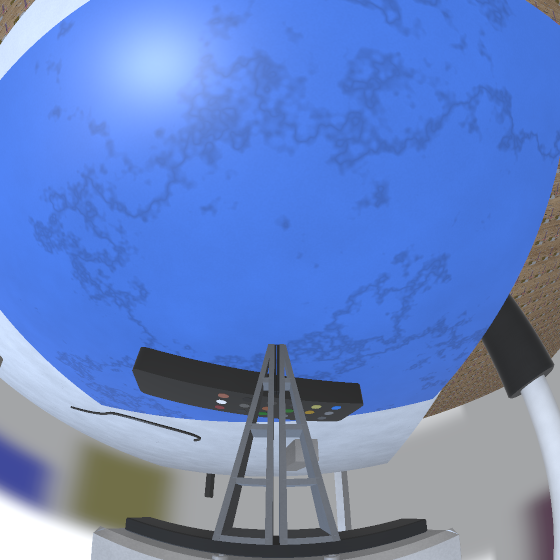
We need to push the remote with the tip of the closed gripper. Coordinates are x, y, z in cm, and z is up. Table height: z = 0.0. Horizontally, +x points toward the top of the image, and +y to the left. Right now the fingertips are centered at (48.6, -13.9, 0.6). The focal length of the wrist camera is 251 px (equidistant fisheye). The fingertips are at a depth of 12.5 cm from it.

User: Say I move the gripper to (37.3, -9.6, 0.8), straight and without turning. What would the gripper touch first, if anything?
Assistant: The remote

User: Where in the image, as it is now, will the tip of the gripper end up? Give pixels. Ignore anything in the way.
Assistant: (229, 415)

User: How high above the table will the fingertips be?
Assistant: 0.8 cm
